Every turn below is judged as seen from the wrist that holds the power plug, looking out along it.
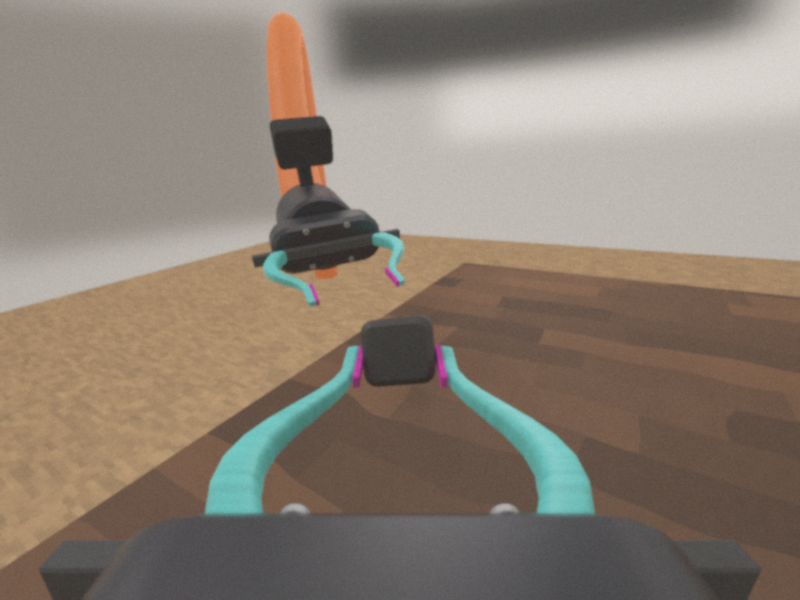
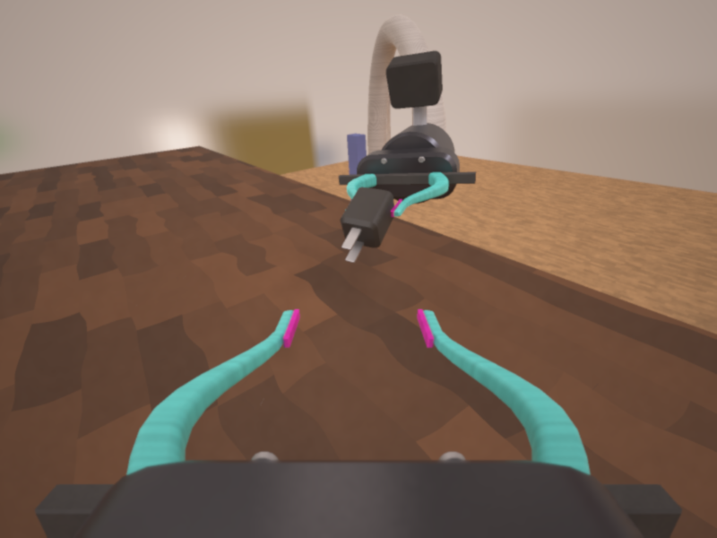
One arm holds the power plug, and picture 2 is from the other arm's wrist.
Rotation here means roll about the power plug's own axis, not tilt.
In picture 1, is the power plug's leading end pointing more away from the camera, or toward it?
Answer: Away
